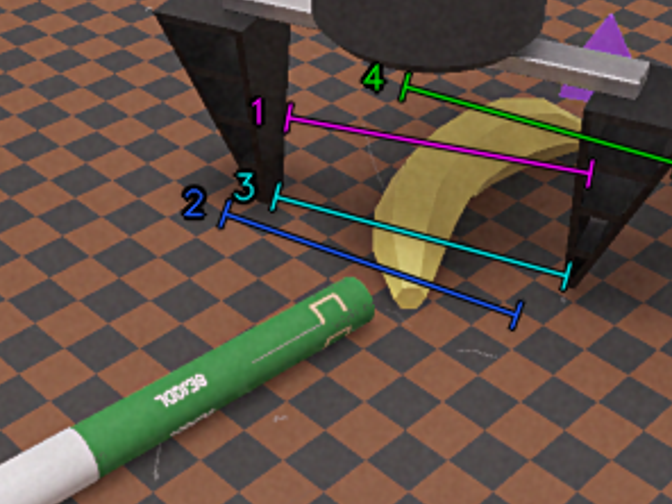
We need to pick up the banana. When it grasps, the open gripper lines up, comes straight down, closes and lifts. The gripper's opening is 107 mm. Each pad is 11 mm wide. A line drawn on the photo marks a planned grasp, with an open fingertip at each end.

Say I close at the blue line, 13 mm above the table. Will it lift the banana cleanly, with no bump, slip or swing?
No
